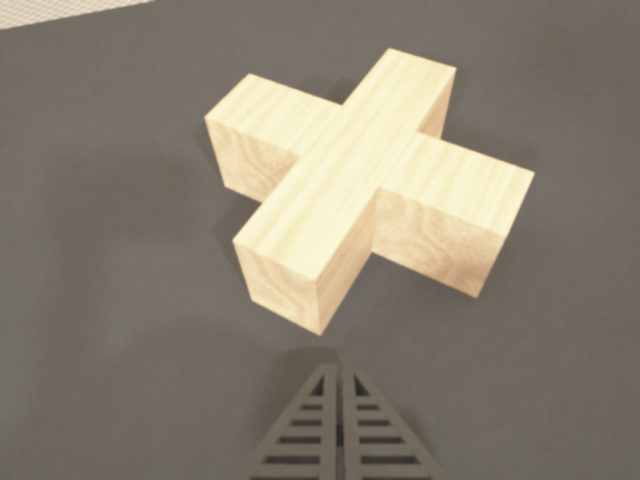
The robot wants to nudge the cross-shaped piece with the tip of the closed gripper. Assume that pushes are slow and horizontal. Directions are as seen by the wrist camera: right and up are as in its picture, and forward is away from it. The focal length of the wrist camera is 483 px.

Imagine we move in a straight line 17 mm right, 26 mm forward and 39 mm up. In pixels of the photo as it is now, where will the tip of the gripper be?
(391, 216)

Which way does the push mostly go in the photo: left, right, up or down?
up

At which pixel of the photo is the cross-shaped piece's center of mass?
(357, 180)

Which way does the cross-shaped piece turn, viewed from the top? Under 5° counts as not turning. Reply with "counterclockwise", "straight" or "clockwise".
counterclockwise

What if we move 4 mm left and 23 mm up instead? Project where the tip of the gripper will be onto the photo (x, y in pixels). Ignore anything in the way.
(322, 279)

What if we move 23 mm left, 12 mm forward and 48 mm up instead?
(249, 179)
